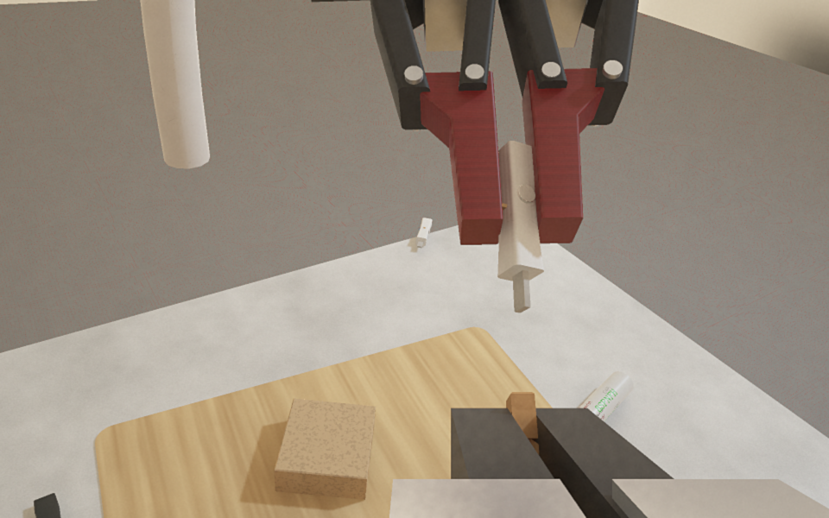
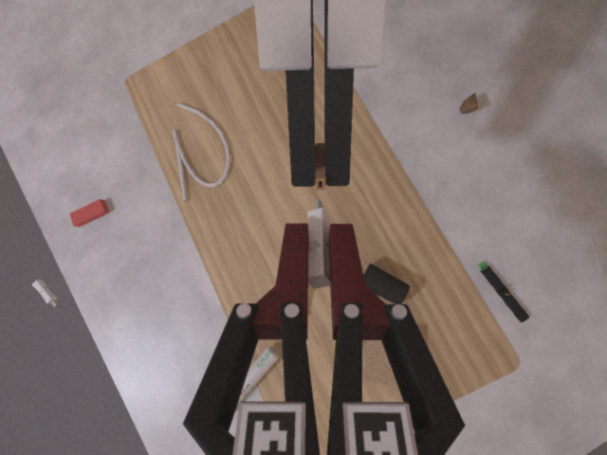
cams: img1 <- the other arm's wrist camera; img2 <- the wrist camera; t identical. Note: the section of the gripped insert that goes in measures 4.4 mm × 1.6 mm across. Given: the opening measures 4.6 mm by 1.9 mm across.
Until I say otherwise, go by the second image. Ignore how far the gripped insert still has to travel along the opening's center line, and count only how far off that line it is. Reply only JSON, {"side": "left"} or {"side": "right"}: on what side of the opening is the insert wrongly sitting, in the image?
{"side": "left"}
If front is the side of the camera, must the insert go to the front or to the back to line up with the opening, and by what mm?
To the back, 6 mm.
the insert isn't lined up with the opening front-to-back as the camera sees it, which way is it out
forward, toward the camera
